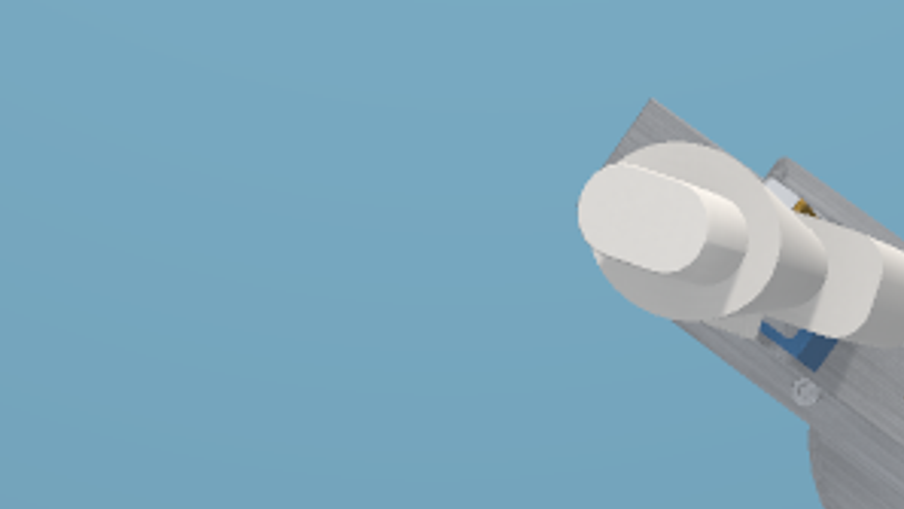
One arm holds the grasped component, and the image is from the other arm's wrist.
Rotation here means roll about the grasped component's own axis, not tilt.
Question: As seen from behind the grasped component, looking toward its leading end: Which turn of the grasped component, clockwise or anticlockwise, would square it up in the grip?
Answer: Anticlockwise
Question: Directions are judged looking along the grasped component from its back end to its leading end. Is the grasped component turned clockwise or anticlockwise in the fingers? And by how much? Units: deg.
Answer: 17° clockwise
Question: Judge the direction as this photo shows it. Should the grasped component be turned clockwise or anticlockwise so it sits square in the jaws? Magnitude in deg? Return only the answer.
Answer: 17° clockwise
